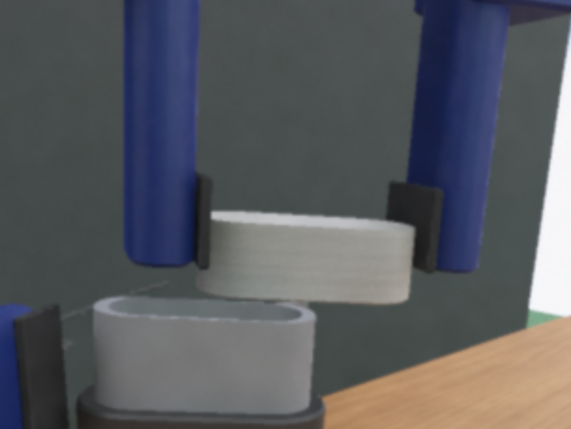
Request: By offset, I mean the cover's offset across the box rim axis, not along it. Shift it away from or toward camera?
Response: Toward

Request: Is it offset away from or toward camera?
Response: Away

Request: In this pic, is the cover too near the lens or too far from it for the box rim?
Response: Too far

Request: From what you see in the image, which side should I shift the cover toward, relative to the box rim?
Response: The left

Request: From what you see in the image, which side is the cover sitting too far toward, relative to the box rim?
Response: The right

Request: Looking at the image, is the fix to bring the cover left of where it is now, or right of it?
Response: The fix is to bring it left.
